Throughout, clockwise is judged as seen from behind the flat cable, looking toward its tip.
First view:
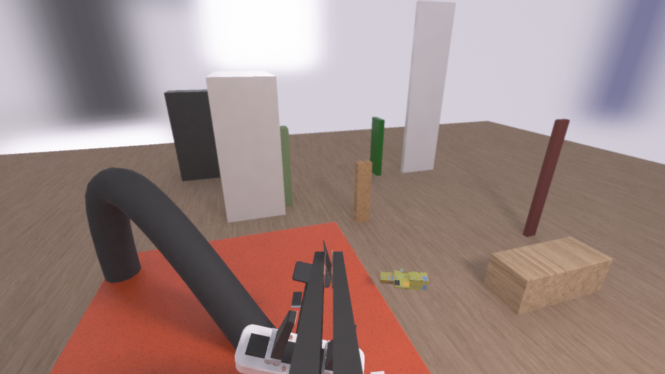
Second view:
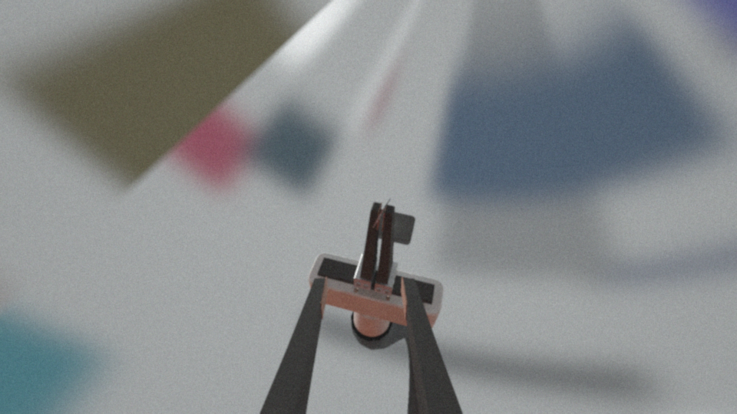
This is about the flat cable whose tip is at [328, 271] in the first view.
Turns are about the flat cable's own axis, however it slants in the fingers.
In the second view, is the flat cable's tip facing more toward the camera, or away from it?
Toward
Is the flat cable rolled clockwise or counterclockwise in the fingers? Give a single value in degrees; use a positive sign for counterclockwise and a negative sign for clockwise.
18
